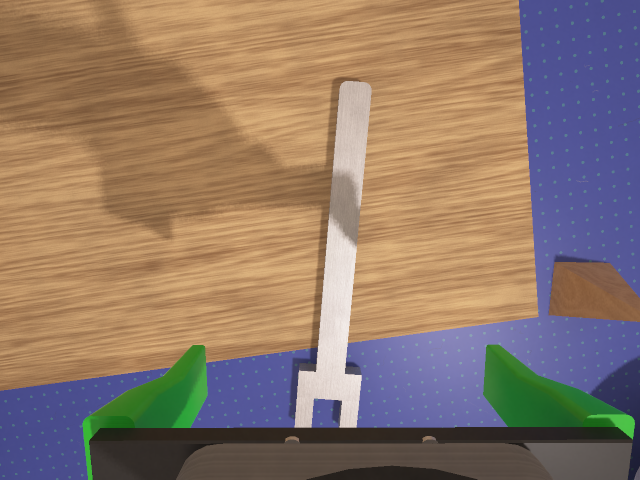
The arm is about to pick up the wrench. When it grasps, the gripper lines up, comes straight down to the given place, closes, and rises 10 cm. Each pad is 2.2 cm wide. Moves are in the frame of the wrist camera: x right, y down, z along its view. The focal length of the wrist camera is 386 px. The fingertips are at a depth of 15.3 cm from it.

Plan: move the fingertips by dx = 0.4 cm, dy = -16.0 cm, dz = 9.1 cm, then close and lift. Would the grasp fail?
Yes.

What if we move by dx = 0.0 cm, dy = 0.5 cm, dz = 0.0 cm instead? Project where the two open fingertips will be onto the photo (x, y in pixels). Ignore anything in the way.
[206, 383] and [484, 382]
